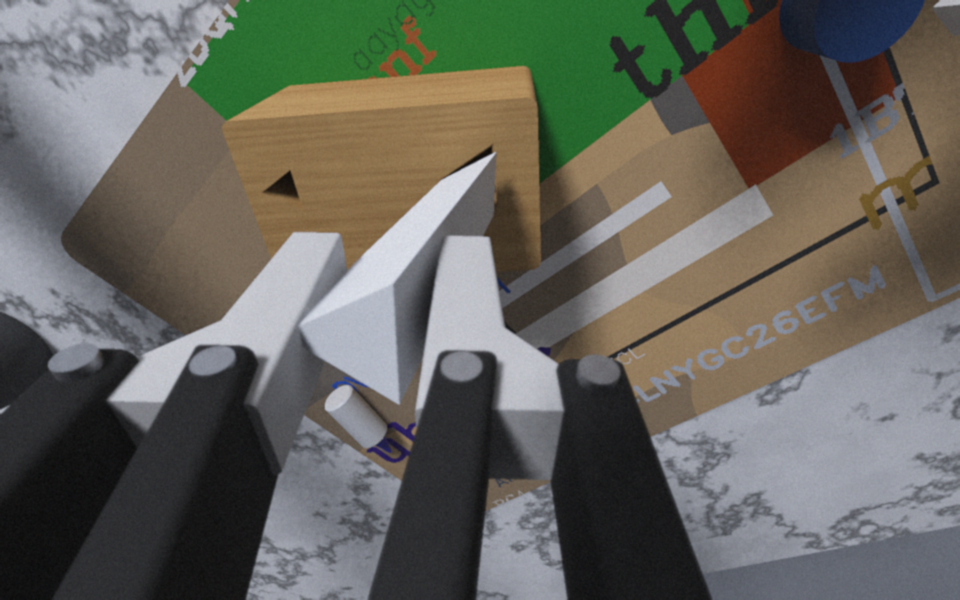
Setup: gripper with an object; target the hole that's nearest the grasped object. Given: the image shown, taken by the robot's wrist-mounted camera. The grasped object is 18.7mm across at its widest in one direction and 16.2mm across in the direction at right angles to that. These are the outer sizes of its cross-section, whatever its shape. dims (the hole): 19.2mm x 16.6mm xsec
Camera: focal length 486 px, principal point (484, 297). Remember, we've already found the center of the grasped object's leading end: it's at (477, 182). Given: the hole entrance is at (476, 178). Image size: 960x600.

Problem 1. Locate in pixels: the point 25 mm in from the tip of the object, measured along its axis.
(459, 206)

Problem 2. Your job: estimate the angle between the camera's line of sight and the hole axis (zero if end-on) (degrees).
21

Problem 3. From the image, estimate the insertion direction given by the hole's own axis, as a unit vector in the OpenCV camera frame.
[0.05, -0.57, 0.82]

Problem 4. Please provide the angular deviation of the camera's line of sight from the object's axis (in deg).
17

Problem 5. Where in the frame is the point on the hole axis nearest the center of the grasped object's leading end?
(475, 187)

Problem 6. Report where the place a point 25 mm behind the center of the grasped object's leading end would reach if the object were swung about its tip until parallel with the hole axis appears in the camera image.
(471, 219)

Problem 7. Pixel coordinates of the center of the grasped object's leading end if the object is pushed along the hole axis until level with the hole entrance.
(478, 173)

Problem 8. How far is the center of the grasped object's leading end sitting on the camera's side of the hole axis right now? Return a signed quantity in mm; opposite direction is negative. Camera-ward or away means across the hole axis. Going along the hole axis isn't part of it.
1

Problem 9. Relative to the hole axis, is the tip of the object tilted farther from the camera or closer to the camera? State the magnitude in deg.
7° farther

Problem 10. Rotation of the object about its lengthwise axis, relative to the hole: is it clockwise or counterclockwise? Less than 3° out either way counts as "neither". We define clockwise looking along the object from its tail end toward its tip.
Clockwise

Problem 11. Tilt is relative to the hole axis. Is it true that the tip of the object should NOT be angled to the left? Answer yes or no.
no

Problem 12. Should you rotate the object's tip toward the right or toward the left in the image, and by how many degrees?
Toward the left, 8°
